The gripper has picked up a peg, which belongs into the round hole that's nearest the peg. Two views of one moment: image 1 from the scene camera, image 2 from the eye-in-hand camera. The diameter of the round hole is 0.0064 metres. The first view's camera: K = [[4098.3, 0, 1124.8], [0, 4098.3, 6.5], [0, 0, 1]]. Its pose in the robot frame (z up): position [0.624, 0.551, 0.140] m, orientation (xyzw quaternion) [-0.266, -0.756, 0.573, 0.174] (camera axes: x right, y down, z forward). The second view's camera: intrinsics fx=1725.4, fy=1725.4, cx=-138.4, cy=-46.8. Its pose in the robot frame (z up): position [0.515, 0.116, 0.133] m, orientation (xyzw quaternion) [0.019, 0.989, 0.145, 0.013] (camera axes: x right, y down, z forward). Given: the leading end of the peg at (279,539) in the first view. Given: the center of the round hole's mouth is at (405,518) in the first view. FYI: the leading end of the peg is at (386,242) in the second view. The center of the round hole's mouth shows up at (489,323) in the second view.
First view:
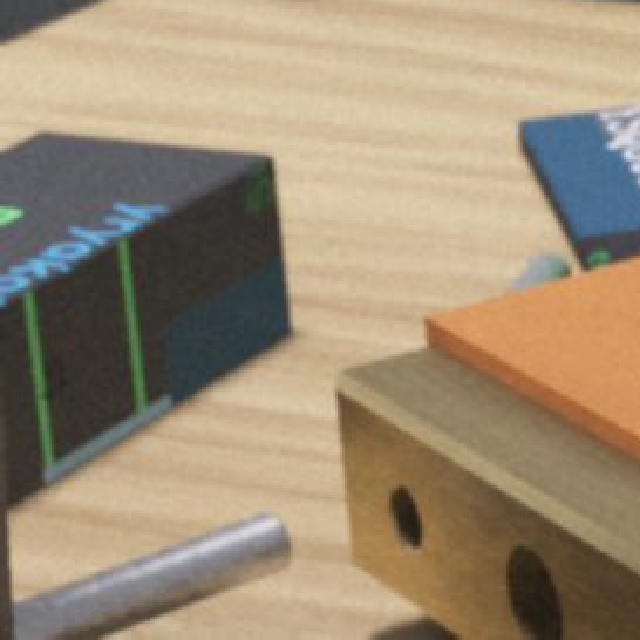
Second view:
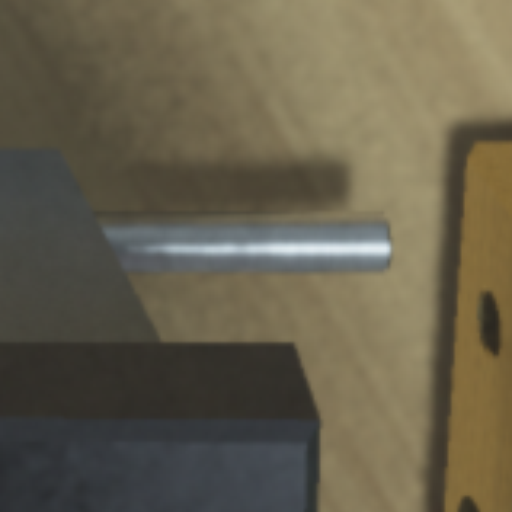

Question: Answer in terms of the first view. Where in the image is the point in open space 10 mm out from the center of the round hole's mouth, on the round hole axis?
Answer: (314,546)
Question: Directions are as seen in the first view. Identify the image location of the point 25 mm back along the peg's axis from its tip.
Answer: (45,625)
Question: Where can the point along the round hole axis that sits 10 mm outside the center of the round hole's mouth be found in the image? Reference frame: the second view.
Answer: (387,326)
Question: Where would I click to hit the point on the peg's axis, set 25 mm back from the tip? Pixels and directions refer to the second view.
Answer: (131,242)
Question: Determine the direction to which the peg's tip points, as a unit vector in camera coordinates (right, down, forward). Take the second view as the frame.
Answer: [1.00, -0.02, -0.09]
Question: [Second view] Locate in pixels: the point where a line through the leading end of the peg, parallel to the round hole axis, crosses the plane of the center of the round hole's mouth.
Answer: (487,239)
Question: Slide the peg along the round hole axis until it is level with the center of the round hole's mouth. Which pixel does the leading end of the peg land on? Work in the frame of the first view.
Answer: (369,512)
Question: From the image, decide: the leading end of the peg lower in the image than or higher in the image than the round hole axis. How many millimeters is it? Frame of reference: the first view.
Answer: higher, 1.6 mm
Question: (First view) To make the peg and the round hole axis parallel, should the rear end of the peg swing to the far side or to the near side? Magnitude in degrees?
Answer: near side, 1°
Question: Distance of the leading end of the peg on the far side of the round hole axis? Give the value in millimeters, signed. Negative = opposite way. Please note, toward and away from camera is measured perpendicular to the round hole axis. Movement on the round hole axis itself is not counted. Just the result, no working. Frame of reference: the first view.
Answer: 8.3
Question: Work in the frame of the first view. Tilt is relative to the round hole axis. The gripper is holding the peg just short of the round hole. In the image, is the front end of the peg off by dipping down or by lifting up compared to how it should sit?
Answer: up
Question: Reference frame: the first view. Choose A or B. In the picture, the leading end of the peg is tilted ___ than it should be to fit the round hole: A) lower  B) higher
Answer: B
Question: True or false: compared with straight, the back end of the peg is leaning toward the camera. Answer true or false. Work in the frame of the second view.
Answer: false
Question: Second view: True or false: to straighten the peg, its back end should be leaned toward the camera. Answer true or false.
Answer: true
